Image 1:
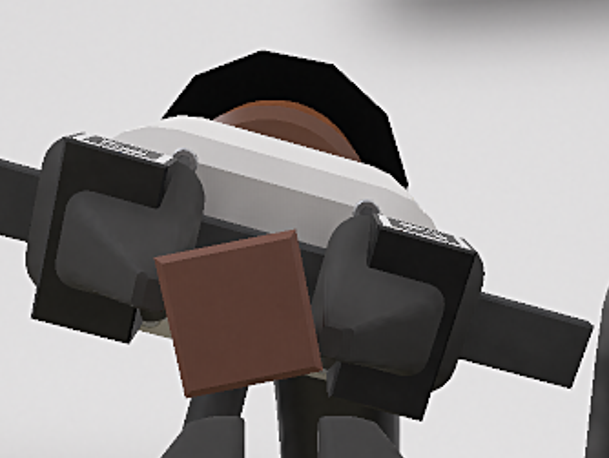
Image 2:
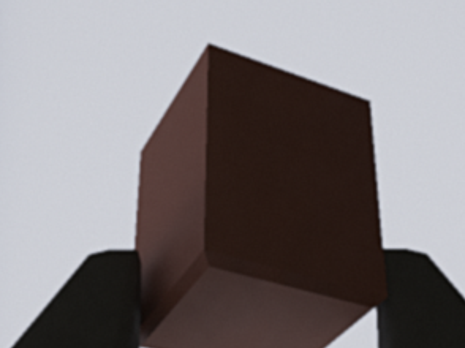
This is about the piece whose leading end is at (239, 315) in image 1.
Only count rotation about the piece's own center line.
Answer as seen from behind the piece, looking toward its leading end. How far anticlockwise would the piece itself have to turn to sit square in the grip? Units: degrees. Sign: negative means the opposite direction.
26
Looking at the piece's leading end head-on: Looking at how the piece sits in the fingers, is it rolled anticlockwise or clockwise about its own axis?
Anticlockwise
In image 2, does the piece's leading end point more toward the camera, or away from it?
Away
